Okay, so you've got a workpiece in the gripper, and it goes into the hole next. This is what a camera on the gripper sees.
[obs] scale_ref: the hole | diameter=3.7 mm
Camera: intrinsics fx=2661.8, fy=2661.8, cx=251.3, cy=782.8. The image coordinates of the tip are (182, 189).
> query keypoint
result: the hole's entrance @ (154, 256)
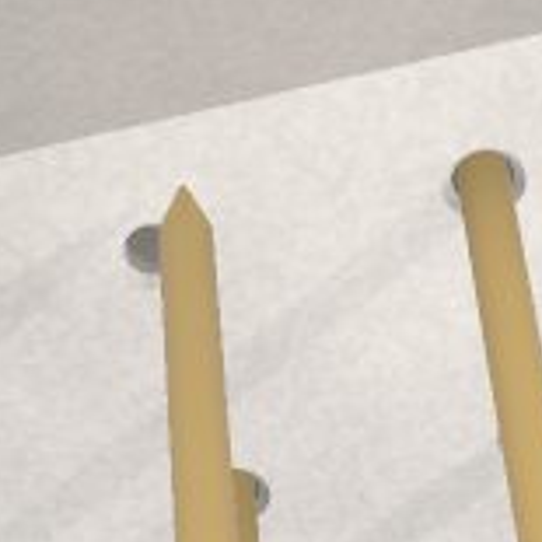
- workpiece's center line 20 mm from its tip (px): (196, 393)
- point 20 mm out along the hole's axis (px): (163, 479)
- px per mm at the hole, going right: 16.6
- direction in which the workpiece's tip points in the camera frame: [-0.05, -0.70, 0.71]
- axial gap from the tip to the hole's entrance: 1.8 mm
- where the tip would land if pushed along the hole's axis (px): (181, 170)

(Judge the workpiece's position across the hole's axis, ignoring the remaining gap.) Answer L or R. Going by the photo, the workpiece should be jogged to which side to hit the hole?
L

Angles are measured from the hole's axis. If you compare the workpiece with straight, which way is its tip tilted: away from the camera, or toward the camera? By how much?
Away from the camera, 4 degrees

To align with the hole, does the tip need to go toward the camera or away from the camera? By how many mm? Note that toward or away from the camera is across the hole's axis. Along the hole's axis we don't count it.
6.1 mm away

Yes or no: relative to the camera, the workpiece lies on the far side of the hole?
No
